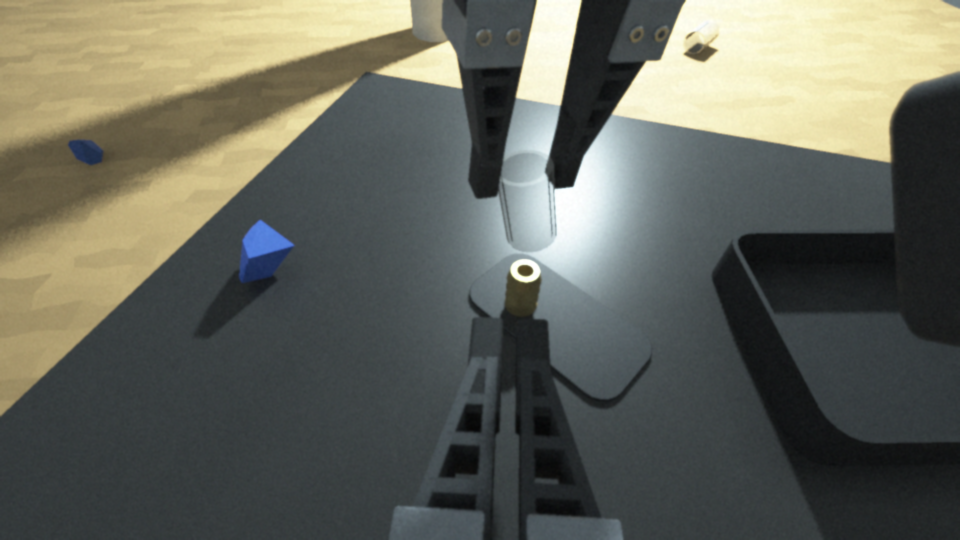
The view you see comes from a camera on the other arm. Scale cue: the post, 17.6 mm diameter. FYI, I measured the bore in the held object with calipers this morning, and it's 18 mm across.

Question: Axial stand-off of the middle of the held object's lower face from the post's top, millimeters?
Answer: 30 mm
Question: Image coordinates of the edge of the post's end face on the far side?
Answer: [526, 260]
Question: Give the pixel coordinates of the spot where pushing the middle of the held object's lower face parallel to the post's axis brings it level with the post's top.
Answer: [525, 279]
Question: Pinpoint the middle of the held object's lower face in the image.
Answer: [531, 234]
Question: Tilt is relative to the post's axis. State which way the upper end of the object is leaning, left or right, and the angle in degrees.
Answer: Left, 10.3 degrees
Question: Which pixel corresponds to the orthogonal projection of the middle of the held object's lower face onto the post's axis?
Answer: [531, 225]
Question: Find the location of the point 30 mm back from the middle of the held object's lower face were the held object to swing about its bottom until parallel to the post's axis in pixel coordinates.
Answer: [539, 177]
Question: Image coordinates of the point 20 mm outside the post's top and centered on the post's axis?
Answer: [529, 241]
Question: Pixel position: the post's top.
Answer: [525, 270]
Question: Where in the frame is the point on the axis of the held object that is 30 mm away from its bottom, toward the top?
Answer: [525, 178]
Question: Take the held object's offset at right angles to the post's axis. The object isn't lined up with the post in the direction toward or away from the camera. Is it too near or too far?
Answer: Too near
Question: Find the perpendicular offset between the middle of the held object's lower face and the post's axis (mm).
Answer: 5 mm
